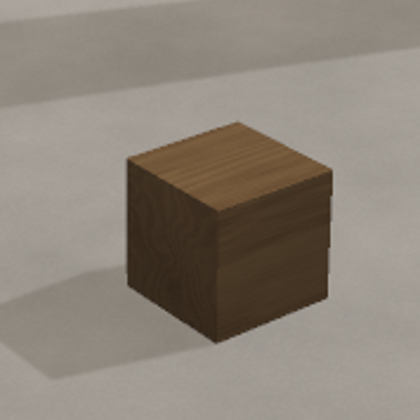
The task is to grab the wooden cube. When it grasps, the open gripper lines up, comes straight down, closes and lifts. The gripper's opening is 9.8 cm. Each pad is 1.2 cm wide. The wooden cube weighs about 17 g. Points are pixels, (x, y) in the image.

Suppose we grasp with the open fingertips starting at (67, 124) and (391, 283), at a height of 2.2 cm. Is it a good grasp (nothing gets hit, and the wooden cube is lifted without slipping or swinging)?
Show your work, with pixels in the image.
Way in: clear.
The fingers overlap it by 0.8 cm from their tips.
Width at the pads: 3.0 cm
Once gripped, the pads press on it head-on.
Weight: about 17 g
Center of mass: (227, 229), 0.2 cm horizontally from the middle of where it's gripped
The pads can hold that.
Answer: Yes
